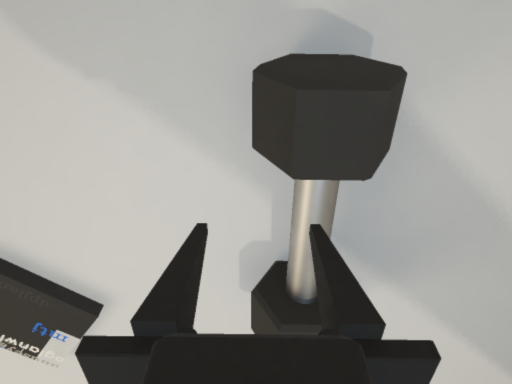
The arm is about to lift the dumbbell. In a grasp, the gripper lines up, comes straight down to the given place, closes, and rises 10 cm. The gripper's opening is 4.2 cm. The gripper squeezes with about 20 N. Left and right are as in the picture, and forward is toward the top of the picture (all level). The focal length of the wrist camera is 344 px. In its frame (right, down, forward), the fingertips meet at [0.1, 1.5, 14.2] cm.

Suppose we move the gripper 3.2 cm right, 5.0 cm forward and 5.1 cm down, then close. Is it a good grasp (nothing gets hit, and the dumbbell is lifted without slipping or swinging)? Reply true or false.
false

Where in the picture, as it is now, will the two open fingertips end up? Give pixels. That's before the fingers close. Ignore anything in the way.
[283, 74] and [374, 75]
